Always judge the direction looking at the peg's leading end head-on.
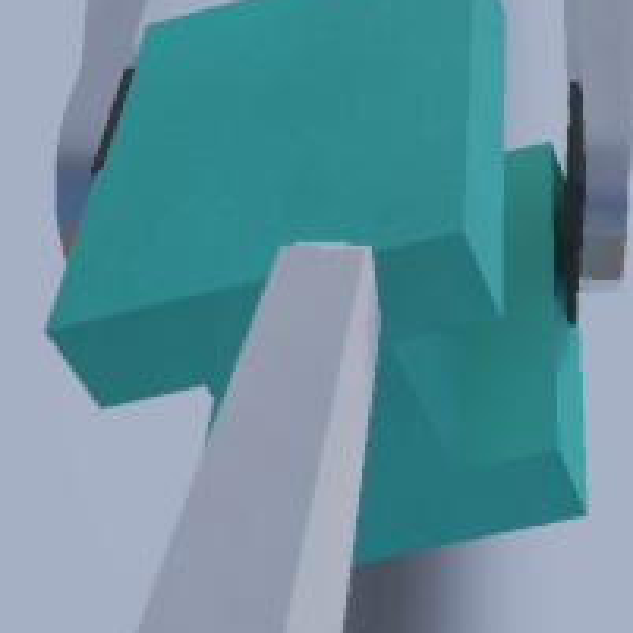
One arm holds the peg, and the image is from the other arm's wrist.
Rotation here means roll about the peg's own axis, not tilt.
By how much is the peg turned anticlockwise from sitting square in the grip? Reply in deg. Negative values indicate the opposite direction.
19
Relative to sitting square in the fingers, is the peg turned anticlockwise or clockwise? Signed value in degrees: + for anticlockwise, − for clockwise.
19
